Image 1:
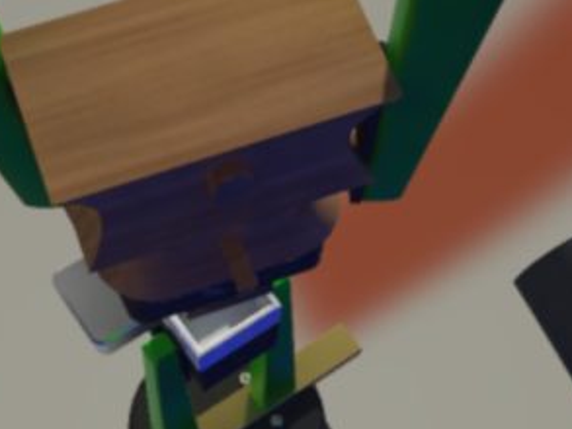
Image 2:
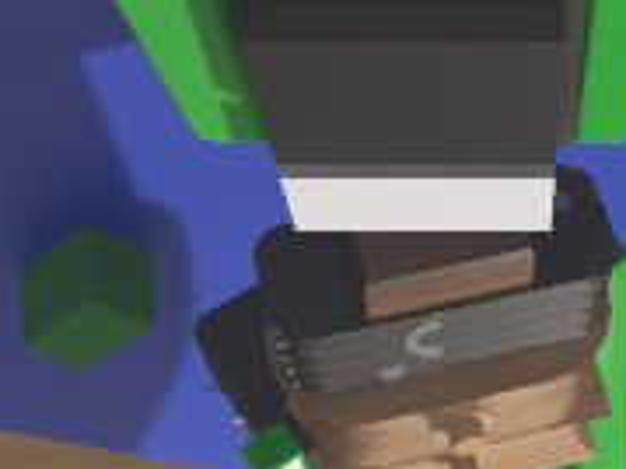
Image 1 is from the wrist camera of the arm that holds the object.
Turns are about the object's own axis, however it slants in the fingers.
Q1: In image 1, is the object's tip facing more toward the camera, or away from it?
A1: Away

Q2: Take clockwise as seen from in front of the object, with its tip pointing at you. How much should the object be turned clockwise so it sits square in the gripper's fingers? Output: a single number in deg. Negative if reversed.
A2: -19
